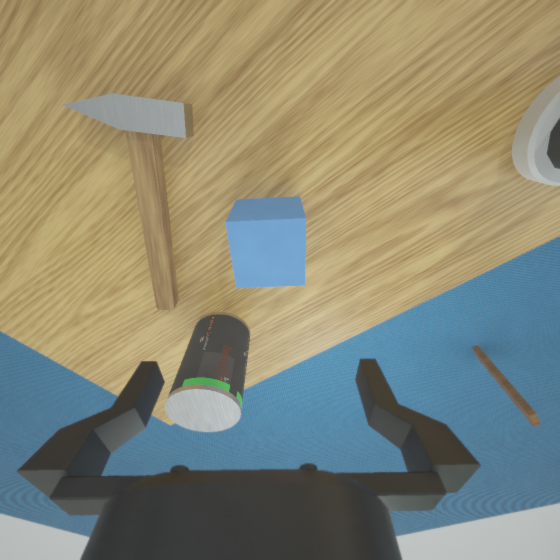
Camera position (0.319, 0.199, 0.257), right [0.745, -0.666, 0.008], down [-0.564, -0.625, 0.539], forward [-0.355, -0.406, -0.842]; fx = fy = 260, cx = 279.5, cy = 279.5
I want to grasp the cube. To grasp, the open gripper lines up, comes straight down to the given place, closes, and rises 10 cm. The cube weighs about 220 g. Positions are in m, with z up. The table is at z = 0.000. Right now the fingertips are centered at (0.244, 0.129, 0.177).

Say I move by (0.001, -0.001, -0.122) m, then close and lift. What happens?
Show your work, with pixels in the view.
Open fingertips: (216, 253) and (322, 252)
Their height above the table: 0.055 m
Way in: clear.
The fingers overlap it by 0.008 m from their tips.
Width at the pads: 0.062 m
Once gripped, the pads press on it head-on.
Weight: about 220 g
Center of mass: (269, 240), 0.001 m horizontally from the middle of where it's gripped
The pads can hold that.
Answer: It's held firmly, and lifts cleanly.

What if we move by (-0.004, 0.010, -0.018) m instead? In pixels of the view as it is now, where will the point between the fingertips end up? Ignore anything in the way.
(241, 336)

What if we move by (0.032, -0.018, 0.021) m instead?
(348, 401)

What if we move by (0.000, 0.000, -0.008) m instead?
(260, 358)

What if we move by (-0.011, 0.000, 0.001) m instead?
(243, 383)

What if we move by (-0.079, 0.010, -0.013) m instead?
(155, 402)

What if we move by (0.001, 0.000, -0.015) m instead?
(262, 345)

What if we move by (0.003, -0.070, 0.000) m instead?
(348, 426)

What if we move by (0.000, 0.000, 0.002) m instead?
(258, 374)
